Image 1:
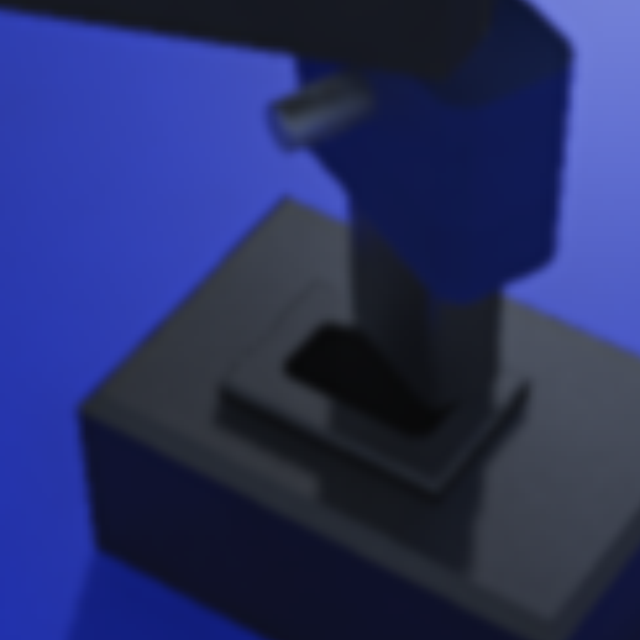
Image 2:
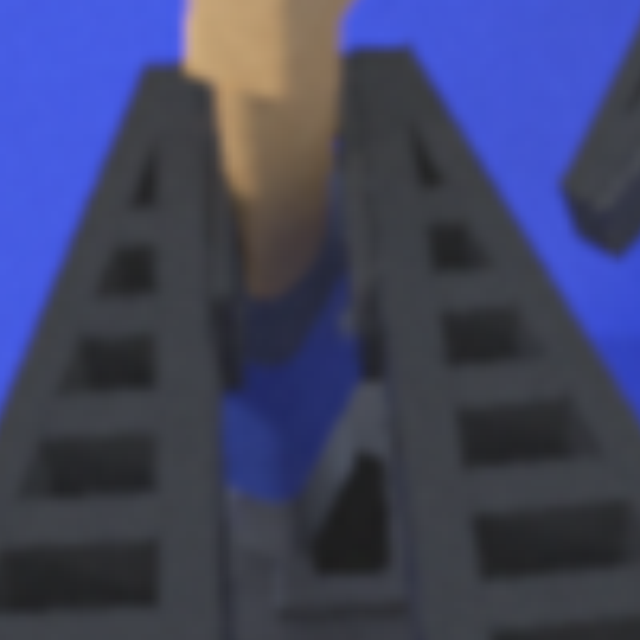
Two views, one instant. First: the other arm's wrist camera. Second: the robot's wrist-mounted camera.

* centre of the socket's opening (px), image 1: [373, 378]
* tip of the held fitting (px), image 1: [424, 346]
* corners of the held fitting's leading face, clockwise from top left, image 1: [348, 313], [416, 282], [502, 380], [432, 413]
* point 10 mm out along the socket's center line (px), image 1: [375, 278]
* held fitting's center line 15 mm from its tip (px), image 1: [425, 193]
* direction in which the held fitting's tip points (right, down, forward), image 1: [0.07, 0.59, 0.80]
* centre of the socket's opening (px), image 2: [349, 513]
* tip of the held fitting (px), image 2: [294, 500]
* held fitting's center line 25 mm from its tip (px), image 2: [288, 309]
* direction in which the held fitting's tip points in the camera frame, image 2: [-0.01, 0.80, 0.61]
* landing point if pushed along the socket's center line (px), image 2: [294, 502]
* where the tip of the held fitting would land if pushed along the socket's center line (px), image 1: [424, 348]

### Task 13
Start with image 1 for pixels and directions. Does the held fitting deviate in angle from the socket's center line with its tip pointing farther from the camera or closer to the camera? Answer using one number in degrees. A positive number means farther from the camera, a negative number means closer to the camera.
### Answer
+0.6

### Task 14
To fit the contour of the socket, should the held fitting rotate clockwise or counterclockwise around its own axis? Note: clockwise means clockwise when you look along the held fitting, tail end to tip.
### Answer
counterclockwise

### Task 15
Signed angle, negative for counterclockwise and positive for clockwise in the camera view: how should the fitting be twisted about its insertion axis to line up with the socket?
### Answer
-25.6°

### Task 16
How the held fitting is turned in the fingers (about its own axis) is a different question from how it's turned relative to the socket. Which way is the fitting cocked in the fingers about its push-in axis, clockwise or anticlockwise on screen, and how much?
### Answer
clockwise, 27.0°

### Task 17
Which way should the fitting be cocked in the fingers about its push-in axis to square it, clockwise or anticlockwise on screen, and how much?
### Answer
anticlockwise, 27.0°

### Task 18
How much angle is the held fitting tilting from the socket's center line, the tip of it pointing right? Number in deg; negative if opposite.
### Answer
+1.4

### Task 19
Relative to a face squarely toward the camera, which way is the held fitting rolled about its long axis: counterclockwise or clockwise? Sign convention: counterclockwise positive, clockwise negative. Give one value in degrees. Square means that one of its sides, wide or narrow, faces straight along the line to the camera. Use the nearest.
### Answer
+32.0

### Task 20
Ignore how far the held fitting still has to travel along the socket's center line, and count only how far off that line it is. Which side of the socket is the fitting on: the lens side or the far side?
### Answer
the far side

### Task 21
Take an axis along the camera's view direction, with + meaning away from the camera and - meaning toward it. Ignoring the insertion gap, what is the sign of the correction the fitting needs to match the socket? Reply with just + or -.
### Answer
-
